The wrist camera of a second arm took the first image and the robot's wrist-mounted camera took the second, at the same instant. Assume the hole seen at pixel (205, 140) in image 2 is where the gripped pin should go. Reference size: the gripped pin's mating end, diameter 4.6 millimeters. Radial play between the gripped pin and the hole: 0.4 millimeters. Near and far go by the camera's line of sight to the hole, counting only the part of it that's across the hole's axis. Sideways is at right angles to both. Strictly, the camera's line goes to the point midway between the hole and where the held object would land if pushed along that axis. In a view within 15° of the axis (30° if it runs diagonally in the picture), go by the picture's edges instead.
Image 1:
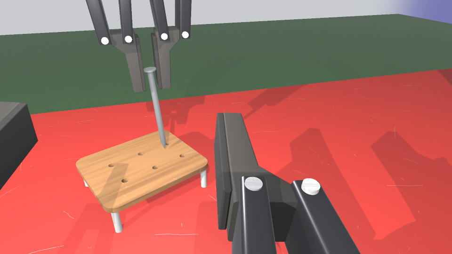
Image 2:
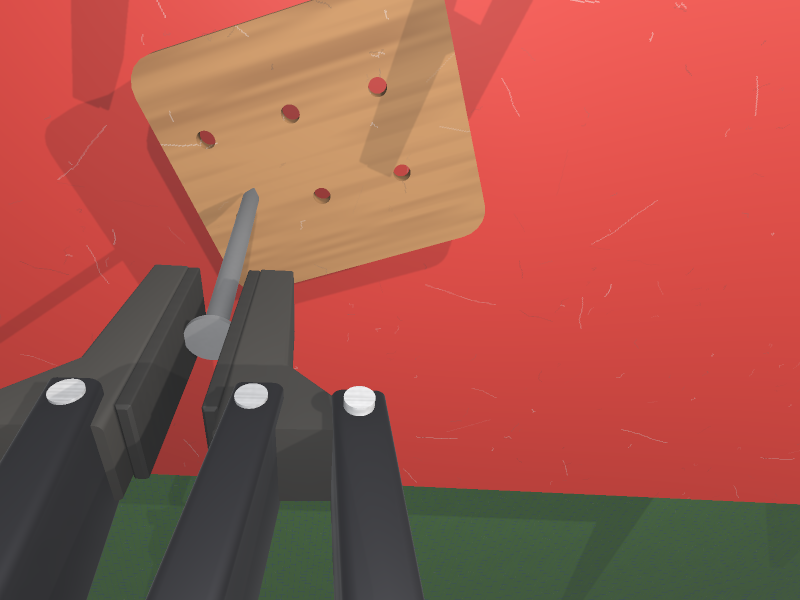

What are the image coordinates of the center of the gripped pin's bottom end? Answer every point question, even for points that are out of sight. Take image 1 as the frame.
x=164, y=148
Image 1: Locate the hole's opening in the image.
x=182, y=155
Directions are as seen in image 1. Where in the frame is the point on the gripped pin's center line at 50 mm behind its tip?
x=154, y=95
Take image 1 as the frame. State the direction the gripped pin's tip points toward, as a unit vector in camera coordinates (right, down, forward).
[0.06, 0.87, 0.48]
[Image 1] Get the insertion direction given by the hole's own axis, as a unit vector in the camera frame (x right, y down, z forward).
[0.01, 0.88, 0.48]
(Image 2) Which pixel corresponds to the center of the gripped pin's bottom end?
x=253, y=188
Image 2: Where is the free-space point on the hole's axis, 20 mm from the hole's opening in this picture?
x=186, y=164
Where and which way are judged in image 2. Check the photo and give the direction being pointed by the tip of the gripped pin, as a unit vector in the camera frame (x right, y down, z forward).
[-0.12, -0.57, 0.82]
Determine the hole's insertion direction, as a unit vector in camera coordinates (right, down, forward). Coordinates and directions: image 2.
[-0.06, -0.56, 0.83]
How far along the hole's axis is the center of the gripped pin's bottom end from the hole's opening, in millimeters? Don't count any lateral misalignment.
2.6 mm
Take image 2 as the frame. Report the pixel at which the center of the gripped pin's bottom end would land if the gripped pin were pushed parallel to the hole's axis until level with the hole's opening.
x=255, y=185
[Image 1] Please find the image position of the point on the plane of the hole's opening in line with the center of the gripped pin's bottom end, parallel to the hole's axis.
x=164, y=150
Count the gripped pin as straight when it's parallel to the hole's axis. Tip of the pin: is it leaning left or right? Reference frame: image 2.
Left.
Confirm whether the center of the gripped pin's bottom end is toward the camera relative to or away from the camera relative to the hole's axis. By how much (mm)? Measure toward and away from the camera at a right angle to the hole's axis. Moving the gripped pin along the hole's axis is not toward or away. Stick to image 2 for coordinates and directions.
Away, 4.2 mm
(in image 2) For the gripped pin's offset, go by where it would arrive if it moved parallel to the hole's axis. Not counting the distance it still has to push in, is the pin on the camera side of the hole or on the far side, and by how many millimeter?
On the far side, 4.2 mm.
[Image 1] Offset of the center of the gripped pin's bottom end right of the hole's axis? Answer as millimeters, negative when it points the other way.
-14.6
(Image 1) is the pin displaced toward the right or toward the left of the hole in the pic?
toward the left
